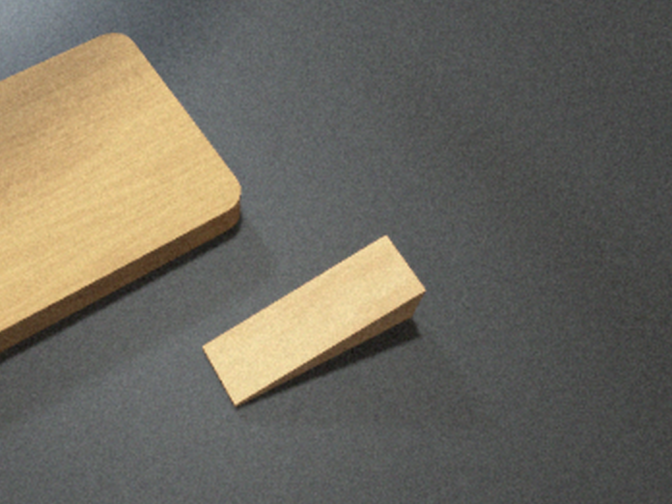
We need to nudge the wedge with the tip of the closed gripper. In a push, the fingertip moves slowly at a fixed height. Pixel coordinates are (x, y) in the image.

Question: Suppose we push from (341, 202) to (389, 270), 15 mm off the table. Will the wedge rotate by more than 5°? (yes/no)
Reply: yes
